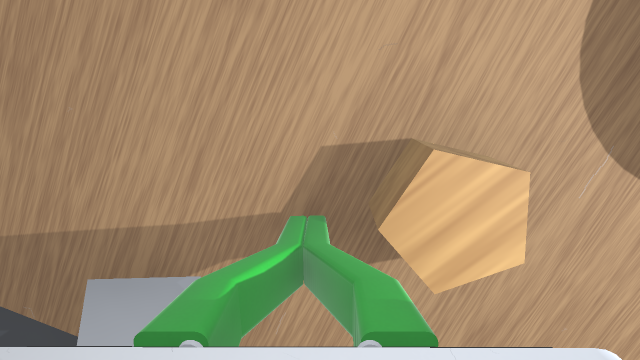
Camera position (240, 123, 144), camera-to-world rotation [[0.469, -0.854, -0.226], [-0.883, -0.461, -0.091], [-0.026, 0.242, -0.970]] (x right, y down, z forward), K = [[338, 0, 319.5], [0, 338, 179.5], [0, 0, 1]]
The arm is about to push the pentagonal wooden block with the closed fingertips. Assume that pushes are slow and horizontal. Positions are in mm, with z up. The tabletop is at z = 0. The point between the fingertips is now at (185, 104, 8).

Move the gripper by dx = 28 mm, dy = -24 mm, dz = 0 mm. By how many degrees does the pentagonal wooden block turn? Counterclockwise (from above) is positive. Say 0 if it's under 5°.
-14

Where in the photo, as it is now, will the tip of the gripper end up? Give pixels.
(388, 205)
